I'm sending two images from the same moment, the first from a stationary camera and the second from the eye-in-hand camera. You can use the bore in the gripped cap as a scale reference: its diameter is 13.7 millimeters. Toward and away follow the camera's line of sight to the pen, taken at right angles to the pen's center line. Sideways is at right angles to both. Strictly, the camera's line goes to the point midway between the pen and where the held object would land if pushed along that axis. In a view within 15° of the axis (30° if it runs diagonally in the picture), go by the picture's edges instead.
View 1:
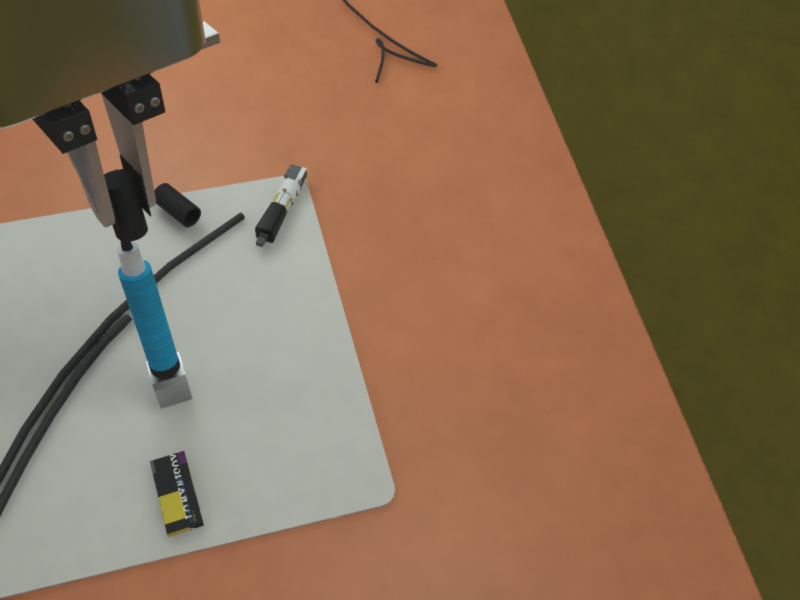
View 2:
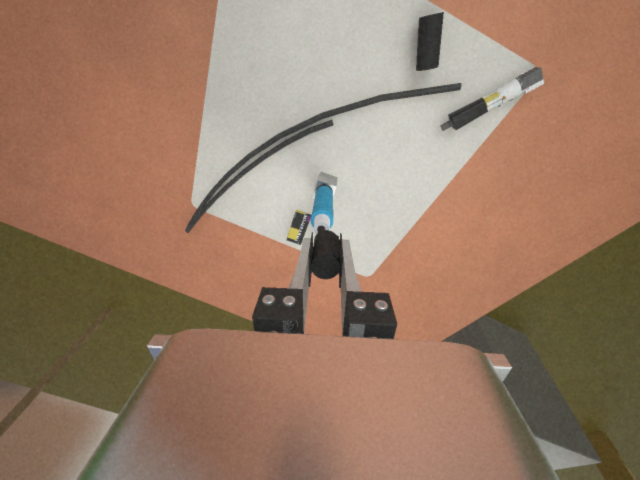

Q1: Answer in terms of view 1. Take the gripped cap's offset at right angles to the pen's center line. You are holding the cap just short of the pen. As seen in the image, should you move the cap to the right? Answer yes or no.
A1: No
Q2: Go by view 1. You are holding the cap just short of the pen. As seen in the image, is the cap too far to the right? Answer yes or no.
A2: Yes
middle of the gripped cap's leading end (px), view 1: (131, 231)
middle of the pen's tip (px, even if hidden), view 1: (122, 233)
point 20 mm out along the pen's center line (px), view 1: (113, 203)
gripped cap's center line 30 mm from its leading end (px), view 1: (117, 185)
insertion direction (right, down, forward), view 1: [0.03, 0.72, 0.69]
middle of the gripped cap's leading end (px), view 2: (326, 241)
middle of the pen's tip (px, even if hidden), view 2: (320, 235)
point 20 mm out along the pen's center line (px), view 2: (319, 248)
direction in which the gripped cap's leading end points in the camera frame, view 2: [0.06, -0.45, 0.89]
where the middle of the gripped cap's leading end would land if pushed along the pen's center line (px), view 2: (326, 240)
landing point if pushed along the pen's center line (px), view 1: (132, 233)
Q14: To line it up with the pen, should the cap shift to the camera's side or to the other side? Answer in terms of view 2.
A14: the camera's side
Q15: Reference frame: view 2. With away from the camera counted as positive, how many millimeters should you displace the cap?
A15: -4 mm
